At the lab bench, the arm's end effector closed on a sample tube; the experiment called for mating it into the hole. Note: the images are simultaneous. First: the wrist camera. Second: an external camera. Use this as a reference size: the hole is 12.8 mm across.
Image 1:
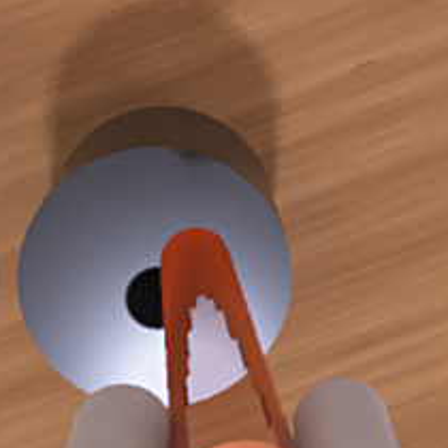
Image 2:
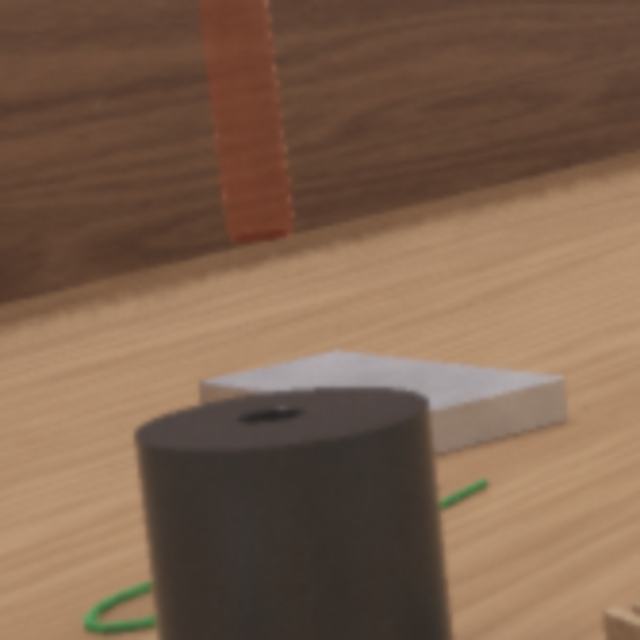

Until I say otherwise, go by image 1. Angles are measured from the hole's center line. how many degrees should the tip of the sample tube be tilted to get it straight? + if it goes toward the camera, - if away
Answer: +3°
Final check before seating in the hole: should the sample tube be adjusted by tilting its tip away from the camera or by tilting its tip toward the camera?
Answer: It should be adjusted by tilting its tip 3° toward the camera.
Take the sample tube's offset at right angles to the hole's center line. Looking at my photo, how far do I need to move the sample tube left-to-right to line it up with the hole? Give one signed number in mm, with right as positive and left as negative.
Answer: -6 mm
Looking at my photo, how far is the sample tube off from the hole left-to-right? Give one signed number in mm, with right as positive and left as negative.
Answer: +6 mm
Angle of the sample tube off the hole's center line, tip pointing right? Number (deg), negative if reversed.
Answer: -2
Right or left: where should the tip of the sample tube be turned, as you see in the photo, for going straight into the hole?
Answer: right
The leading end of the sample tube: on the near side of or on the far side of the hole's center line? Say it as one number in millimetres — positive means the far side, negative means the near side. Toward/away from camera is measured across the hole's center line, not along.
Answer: -19
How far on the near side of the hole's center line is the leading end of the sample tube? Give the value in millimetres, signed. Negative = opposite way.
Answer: +19
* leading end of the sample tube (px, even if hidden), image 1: (195, 260)
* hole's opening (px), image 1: (158, 298)
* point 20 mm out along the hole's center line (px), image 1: (155, 331)
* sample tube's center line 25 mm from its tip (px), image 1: (202, 296)
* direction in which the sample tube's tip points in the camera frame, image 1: [-0.18, -0.12, 0.98]
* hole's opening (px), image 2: (270, 414)
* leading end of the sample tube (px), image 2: (261, 236)
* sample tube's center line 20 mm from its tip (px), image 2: (248, 126)
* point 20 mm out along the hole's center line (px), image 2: (258, 310)
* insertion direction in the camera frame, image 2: [0.10, 0.99, 0.12]
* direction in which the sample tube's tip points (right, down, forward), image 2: [0.11, 0.98, 0.19]
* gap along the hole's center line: 36 mm
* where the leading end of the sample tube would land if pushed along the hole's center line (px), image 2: (283, 433)
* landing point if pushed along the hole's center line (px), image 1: (195, 212)
